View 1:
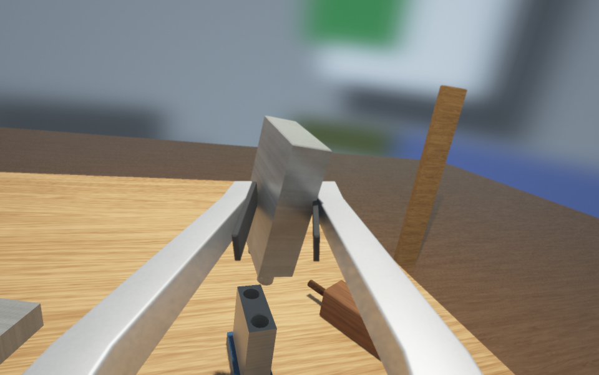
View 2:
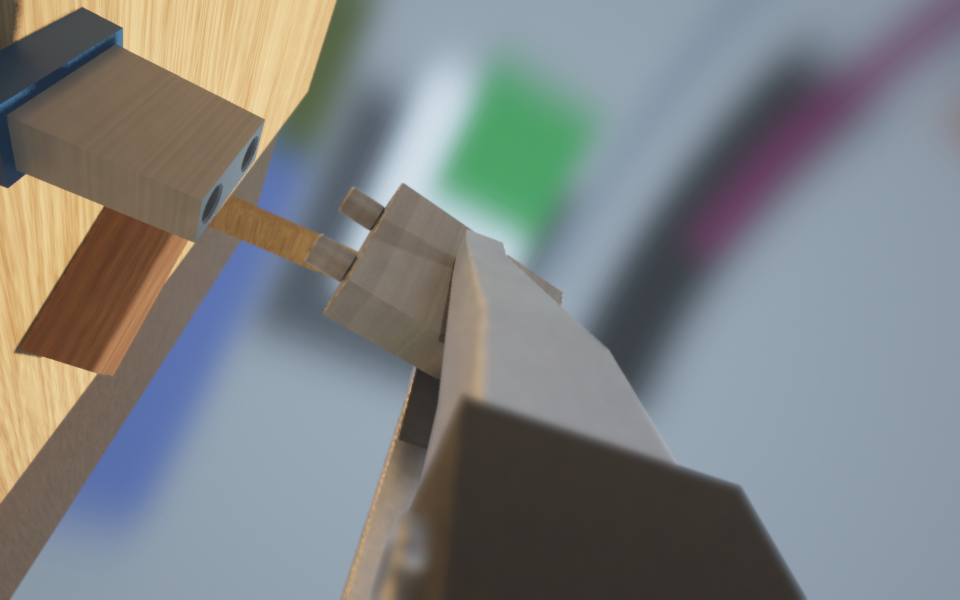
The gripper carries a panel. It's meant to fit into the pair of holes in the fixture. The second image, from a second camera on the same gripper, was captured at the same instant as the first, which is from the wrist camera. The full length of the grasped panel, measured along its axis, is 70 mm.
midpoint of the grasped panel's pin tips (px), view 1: (259, 265)
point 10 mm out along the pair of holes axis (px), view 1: (257, 289)
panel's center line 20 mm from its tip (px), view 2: (396, 263)
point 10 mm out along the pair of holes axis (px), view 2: (274, 196)
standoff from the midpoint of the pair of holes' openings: 24.1 mm
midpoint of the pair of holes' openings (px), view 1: (255, 305)
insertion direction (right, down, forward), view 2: [-0.87, -0.39, -0.31]
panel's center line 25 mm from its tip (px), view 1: (270, 223)
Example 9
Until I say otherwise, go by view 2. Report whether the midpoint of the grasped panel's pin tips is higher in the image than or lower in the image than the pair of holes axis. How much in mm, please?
0.3 mm higher
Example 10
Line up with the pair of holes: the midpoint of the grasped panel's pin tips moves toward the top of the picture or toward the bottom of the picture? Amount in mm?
0.3 mm down
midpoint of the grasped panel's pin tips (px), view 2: (329, 220)
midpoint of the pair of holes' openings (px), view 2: (232, 177)
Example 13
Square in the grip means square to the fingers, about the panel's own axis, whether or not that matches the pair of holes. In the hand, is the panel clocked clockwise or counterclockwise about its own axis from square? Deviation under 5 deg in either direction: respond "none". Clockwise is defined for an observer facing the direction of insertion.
counterclockwise
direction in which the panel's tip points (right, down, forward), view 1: [-0.26, 0.89, 0.38]
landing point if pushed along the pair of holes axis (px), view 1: (254, 305)
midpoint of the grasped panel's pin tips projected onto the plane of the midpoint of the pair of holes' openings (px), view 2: (232, 176)
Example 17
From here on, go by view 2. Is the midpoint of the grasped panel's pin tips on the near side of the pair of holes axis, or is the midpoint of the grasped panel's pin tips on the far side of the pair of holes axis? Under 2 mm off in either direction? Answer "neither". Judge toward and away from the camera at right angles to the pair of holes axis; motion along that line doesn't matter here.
neither
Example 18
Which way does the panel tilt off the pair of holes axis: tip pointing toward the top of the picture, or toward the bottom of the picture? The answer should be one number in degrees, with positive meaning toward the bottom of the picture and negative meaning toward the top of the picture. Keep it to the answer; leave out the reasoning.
-8
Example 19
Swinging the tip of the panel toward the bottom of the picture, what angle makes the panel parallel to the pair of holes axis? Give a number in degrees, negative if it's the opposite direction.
8
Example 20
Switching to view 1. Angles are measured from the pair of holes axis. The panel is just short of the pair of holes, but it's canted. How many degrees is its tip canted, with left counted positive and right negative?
+7°
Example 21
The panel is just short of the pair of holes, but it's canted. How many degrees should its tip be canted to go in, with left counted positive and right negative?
-7°
